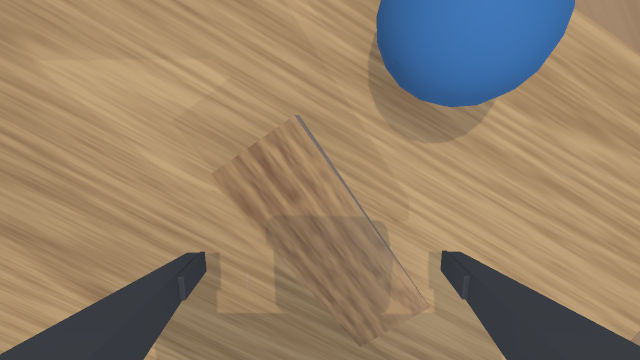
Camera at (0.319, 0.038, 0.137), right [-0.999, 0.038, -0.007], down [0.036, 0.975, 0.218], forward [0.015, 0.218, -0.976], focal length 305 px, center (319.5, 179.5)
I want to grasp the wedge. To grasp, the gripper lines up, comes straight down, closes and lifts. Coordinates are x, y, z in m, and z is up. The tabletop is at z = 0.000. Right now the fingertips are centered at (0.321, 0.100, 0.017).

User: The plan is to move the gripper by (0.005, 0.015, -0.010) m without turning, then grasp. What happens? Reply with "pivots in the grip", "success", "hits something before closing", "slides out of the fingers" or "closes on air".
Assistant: slides out of the fingers
